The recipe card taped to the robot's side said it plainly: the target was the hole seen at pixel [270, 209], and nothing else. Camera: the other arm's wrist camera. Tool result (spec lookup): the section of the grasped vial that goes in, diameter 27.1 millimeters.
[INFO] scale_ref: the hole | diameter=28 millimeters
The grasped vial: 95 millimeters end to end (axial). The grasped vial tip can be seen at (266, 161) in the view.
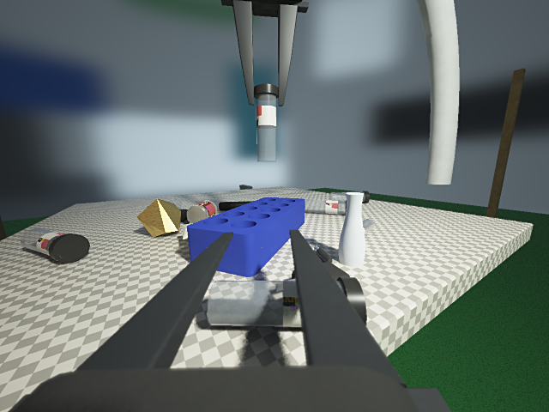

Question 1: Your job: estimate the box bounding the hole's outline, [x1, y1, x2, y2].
[260, 207, 280, 212]

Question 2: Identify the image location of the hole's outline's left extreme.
(260, 210)

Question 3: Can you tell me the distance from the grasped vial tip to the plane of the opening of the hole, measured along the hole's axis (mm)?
66.1

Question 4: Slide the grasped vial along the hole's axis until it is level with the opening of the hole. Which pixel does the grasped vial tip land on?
(268, 207)

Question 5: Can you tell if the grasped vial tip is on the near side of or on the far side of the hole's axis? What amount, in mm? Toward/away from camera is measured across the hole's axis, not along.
Can't tell exactly from this view: probably between 10.0 mm to the far side and 36.0 mm to the far side. A closer look or another angle would help.
